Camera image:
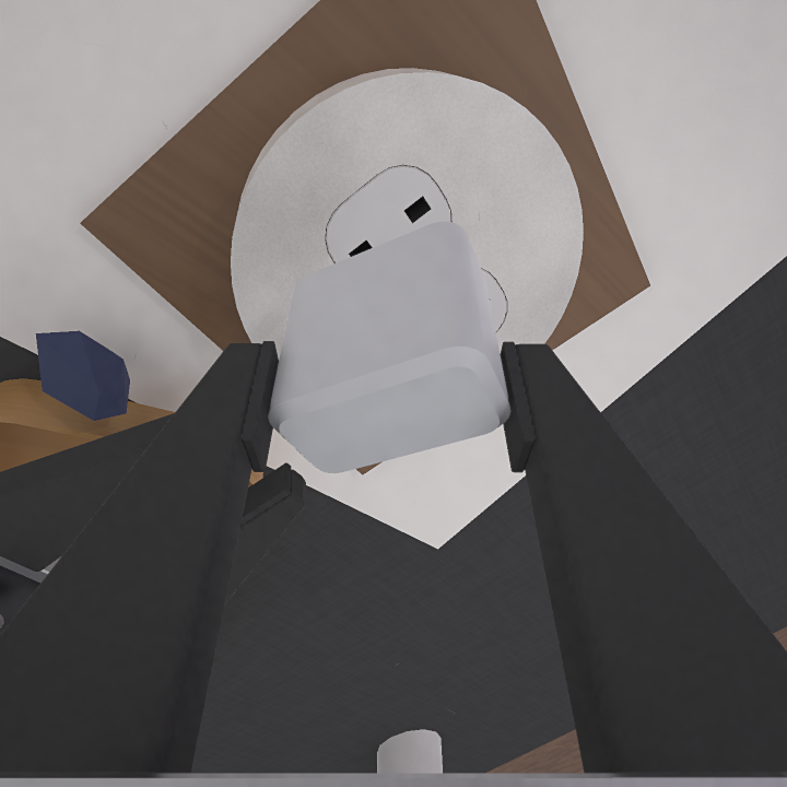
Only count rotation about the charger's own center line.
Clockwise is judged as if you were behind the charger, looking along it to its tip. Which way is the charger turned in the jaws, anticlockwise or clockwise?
anticlockwise

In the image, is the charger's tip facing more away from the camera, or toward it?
away

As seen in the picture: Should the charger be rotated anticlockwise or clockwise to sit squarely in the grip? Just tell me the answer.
clockwise
